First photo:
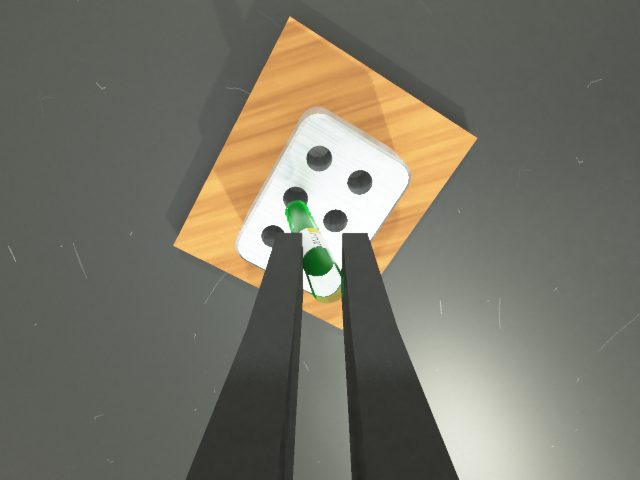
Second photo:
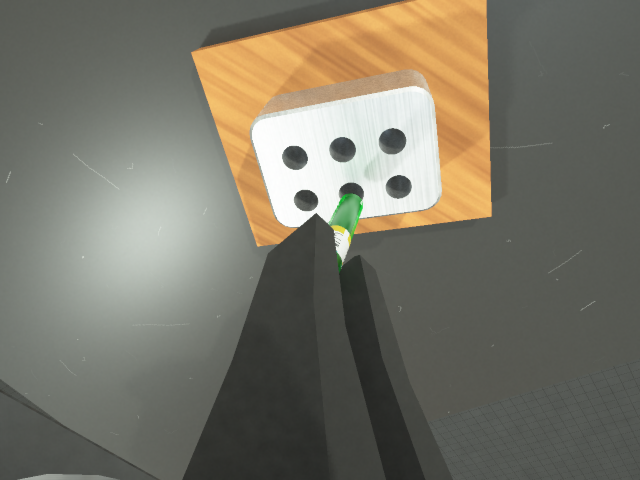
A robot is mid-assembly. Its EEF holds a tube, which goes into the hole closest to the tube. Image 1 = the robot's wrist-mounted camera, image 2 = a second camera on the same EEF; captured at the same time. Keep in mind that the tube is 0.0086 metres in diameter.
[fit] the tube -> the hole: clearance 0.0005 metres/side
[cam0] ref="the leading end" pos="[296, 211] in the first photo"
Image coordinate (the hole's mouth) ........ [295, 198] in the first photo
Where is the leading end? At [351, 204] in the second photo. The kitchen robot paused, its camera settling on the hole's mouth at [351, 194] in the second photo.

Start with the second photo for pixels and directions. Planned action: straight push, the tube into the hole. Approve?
Not yet. Tilt the tube's tail end 7° right and 6° farther from the camera, pivoting on its leading end. Move the tube 1 mm left and 1 mm farther from the camera. Then slide it straight in.

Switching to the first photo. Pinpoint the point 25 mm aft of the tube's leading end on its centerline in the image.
[307, 236]

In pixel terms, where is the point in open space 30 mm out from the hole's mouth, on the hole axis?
[292, 226]

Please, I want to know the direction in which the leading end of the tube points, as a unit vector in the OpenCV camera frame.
[-0.18, -0.37, 0.91]

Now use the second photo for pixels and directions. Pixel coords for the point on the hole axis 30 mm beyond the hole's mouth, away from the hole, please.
[346, 236]

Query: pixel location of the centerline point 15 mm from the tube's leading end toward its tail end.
[344, 220]

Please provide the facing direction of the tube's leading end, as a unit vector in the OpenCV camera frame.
[0.22, -0.42, 0.88]

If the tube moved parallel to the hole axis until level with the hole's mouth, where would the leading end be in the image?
[353, 190]

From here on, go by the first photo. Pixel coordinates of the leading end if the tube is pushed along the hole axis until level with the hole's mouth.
[297, 202]

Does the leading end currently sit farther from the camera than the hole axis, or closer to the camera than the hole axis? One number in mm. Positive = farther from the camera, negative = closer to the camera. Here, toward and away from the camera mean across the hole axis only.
1

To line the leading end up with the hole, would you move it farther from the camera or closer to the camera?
Closer
